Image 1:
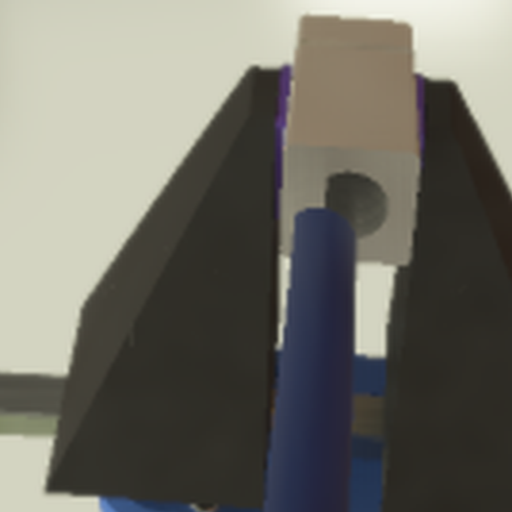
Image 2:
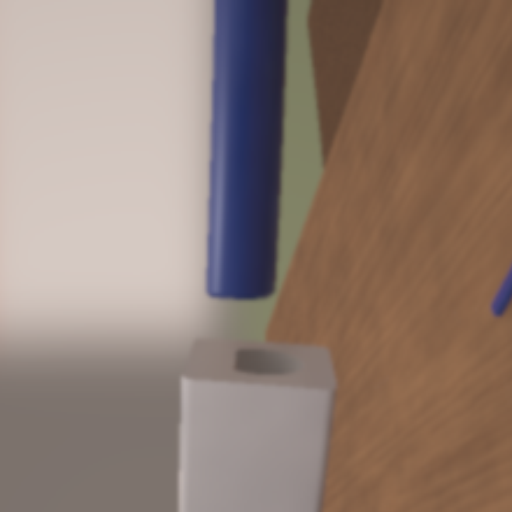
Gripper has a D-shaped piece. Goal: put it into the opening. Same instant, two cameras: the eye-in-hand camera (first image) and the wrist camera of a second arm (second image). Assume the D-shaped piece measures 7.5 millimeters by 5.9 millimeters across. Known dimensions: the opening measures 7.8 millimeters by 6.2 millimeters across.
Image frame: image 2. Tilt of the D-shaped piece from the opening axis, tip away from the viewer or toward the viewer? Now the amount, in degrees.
4 degrees toward
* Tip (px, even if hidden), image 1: (317, 240)
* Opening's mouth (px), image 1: (348, 206)
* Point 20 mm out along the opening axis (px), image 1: (343, 329)
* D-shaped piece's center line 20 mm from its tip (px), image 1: (308, 360)
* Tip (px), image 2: (232, 293)
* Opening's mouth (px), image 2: (260, 361)
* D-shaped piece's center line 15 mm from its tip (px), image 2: (239, 125)
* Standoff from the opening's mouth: 6 mm
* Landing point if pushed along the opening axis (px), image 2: (229, 359)
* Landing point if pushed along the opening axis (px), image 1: (319, 206)

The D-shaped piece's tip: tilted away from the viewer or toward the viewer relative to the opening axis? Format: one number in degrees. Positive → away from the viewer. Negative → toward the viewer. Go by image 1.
4

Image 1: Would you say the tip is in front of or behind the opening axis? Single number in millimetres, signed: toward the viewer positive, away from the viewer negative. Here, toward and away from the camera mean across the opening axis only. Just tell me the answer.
0
